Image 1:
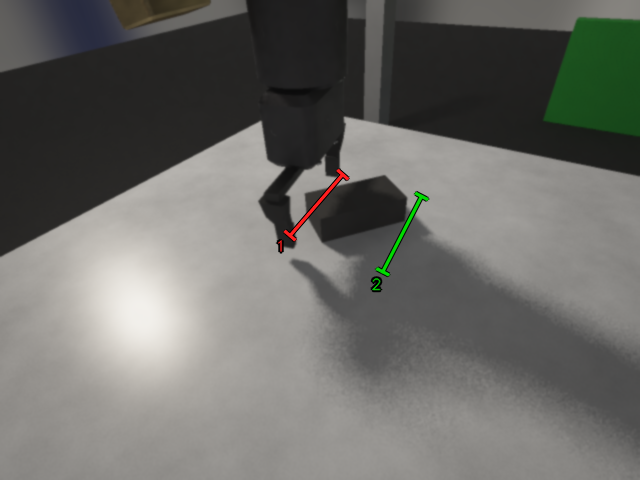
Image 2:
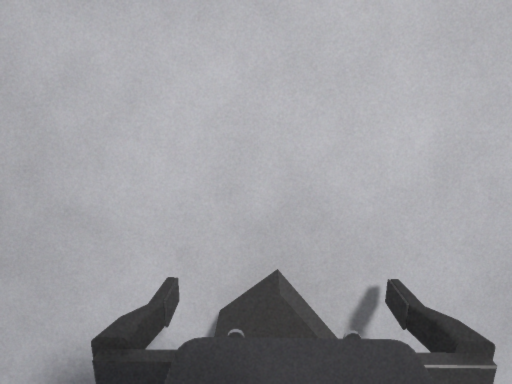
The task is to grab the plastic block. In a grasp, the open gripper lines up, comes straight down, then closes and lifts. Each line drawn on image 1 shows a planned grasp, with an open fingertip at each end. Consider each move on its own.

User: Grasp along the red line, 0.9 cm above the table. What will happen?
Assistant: It slips out as the fingers close.

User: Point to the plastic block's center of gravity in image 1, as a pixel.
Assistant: [354, 207]

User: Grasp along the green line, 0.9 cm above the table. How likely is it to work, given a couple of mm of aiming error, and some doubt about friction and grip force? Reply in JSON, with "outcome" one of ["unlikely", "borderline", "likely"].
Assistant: {"outcome": "unlikely"}
